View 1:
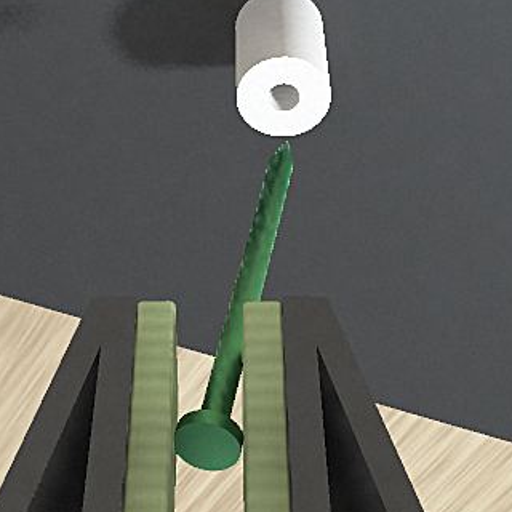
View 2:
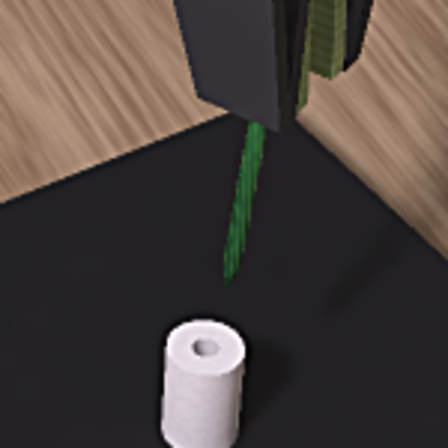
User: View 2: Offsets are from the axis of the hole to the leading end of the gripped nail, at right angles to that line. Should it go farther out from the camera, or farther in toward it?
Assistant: Farther out from the camera, 0.9 mm.

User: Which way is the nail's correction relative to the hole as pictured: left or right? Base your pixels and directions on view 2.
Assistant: Left

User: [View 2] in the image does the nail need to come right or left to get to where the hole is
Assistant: left

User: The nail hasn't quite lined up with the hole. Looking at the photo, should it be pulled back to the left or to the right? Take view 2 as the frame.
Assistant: It should be pulled back to the left.

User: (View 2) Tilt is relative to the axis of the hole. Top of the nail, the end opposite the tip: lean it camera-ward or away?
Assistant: Camera-ward

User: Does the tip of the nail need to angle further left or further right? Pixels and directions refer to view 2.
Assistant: Further right

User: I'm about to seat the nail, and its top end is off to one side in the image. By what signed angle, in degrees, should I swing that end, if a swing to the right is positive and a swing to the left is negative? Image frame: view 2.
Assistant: -5°

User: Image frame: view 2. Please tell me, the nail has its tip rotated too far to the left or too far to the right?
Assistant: Too far to the left.
